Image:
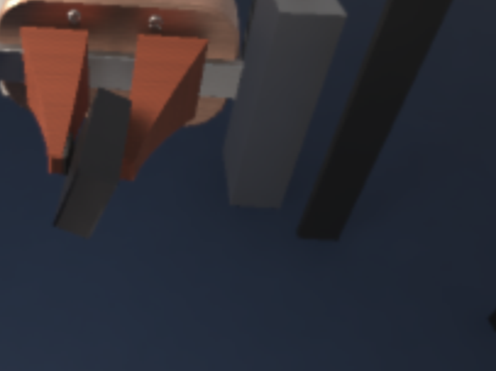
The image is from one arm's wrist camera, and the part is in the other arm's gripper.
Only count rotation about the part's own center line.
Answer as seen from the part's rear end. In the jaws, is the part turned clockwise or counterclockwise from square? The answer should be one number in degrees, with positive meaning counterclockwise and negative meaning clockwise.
20.0
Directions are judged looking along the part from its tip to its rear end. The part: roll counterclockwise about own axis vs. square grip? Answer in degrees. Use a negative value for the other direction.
-20.0
